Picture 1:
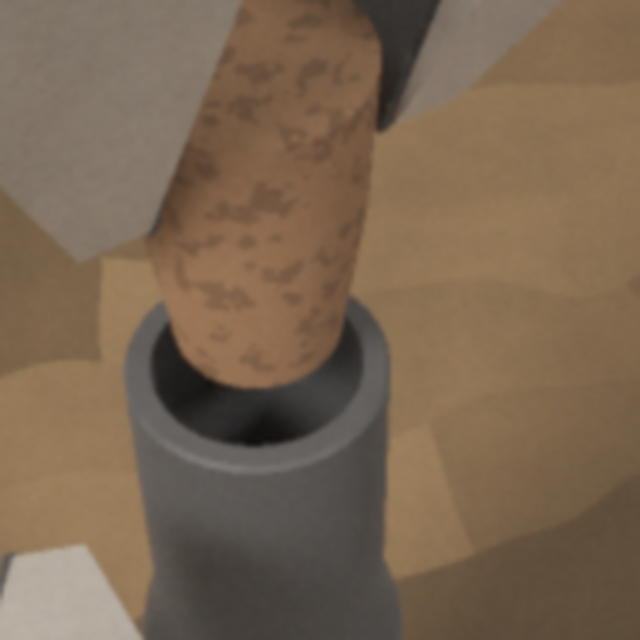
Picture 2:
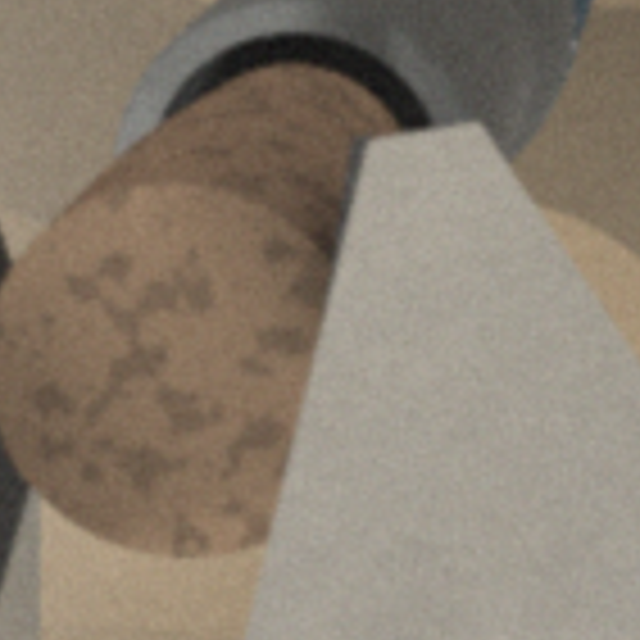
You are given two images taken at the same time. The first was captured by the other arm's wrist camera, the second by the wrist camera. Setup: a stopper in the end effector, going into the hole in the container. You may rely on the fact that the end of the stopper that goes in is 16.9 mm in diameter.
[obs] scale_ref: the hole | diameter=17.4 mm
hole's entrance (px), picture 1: [256, 361]
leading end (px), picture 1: [257, 319]
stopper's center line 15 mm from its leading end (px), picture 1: [251, 190]
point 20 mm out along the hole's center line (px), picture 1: [245, 182]
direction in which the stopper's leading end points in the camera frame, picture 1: [0.04, 0.63, 0.78]
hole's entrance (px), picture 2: [297, 178]
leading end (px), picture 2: [295, 179]
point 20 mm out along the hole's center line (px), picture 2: [224, 284]
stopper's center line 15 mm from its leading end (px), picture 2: [238, 273]
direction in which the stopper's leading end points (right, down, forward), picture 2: [0.05, -0.15, 0.99]
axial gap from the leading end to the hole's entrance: 3.8 mm
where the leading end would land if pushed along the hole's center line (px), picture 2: [307, 162]
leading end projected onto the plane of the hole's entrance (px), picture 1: [259, 350]
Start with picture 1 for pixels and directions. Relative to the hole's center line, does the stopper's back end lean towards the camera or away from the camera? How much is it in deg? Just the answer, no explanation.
2.8° towards
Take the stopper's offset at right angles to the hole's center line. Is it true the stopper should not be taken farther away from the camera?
Yes
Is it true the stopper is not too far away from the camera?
No
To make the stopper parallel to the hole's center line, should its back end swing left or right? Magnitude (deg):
0.3° left
